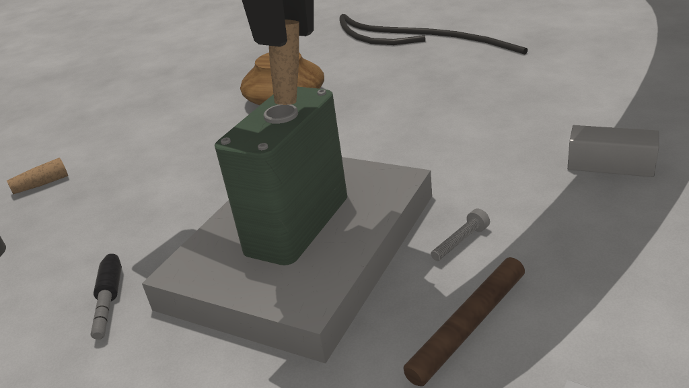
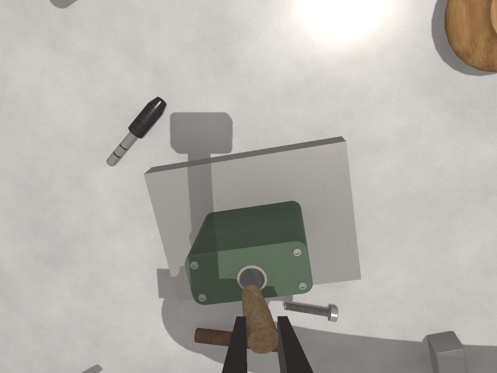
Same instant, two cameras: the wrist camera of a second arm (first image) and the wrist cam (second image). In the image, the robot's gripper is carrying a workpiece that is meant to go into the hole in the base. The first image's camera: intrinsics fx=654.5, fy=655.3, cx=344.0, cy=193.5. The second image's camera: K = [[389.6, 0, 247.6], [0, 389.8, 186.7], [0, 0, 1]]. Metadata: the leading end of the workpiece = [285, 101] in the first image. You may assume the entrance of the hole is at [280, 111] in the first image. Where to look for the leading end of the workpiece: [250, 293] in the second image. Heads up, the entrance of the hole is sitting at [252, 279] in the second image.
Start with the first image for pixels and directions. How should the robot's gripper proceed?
Swing the workpiece's rear end 8.9° left and 8.6° toward the camera, pivoting on its tip. Move the workpiece 3 mm left and 3 mm away from the camera. Then slide it straight in.
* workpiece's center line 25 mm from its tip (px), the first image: [283, 46]
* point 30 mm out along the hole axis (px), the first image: [268, 50]
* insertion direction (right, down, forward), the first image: [0.12, 0.83, 0.55]
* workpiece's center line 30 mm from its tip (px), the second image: [261, 331]
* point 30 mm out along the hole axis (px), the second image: [247, 314]
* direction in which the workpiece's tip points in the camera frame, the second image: [-0.14, -0.30, 0.94]
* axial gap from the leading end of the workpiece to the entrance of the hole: 6 mm
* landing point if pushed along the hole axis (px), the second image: [251, 287]
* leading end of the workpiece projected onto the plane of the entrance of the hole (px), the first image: [287, 113]

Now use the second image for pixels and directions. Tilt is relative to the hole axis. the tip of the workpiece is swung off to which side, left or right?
left

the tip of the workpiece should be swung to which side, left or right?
right

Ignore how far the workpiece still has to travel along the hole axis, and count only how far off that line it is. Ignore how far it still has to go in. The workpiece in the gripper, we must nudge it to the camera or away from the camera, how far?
To the camera, 5 mm.

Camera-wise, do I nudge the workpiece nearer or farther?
nearer
